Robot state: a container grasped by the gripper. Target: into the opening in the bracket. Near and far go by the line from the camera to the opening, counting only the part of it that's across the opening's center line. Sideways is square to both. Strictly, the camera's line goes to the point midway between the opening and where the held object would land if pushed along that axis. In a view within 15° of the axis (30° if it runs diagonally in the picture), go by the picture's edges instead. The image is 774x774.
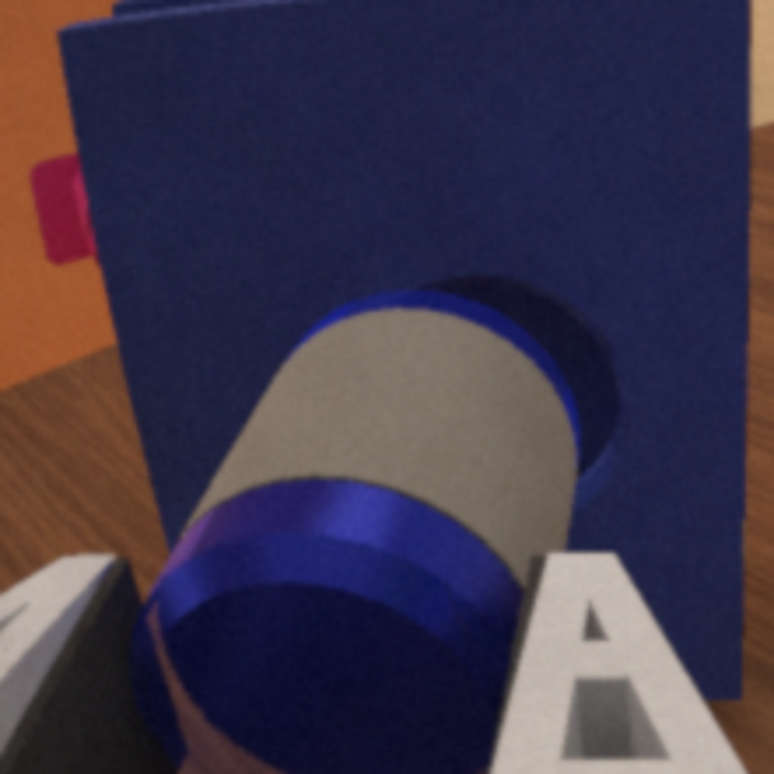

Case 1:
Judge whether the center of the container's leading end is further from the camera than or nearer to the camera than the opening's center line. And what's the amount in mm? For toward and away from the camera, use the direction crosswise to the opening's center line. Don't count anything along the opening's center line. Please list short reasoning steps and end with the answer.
Leading end at (428, 423), opening at (486, 410)
Gap along the axis ≈ 23.0 mm
Pushed straight in, it lands at (470, 315)
Its miss has a component of 85.2 px nearer to the camera
Scale that way ≈ 8.6 px/mm
Offset = 85.2 / 8.6 = 9.9 mm
=> 9.9 mm nearer

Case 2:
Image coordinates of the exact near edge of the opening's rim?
(527, 297)

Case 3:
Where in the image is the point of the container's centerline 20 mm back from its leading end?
(380, 554)

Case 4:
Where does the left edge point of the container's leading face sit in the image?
(305, 383)

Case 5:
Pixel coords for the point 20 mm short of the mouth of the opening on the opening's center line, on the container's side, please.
(456, 512)

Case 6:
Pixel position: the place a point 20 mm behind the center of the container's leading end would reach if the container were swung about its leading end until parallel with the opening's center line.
(380, 554)

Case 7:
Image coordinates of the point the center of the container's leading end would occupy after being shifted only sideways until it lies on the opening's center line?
(451, 530)
